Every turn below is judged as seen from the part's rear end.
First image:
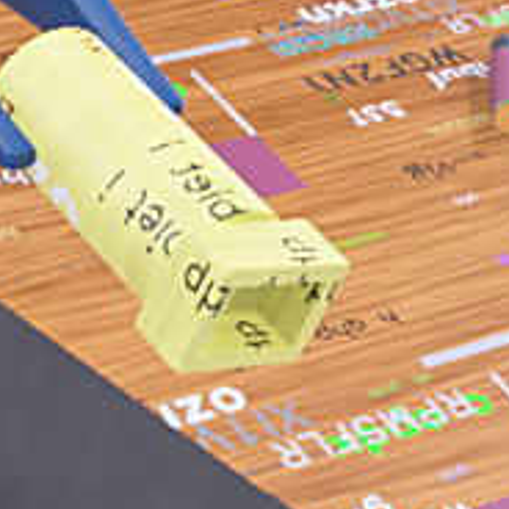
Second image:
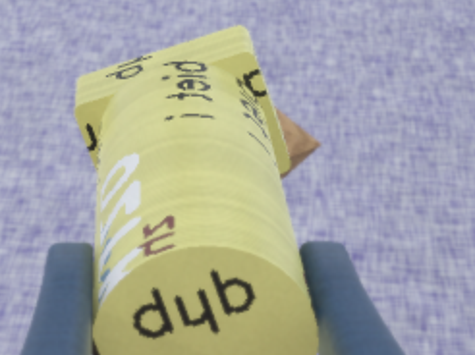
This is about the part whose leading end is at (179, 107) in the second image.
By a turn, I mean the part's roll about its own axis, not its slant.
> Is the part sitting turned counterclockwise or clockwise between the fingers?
counterclockwise
